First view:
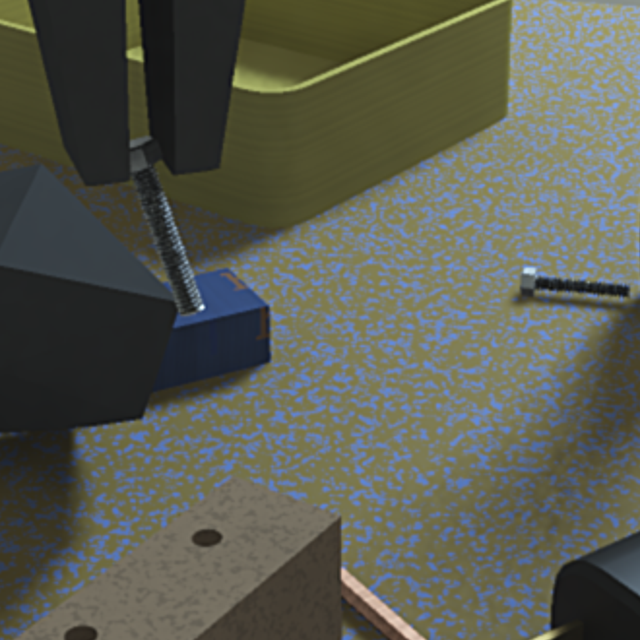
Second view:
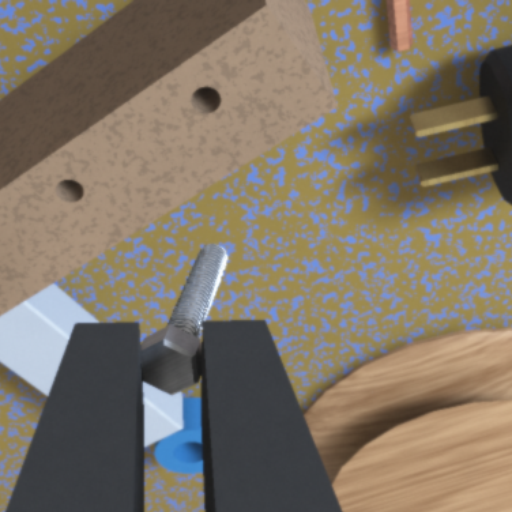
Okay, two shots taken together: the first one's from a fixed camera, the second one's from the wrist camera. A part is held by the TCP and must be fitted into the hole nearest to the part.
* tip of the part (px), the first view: (192, 311)
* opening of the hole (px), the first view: (206, 537)
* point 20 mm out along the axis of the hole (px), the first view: (202, 428)
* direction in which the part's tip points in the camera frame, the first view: [0.30, 0.92, 0.27]
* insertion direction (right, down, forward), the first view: [0.01, 0.91, 0.42]
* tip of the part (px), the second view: (213, 256)
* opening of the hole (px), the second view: (205, 100)
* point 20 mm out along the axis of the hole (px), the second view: (211, 170)
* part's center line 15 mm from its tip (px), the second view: (190, 313)
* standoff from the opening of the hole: 4.0 cm
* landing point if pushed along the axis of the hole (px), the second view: (201, 98)
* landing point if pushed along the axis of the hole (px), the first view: (201, 537)
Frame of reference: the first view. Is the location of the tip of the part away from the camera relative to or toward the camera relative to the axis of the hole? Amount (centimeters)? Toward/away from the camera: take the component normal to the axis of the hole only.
0.0 cm
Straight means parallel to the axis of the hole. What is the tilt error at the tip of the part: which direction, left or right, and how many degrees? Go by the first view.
Right, 16°
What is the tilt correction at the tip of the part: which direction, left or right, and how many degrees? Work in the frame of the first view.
Left, 16°
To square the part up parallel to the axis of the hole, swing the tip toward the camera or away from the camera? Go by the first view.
away
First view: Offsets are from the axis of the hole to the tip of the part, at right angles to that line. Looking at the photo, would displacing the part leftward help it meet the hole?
No
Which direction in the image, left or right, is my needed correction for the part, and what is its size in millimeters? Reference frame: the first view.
Right, 1 mm
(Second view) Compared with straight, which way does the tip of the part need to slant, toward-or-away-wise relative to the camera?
Toward the camera
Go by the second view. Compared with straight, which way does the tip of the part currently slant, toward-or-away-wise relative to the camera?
Away from the camera
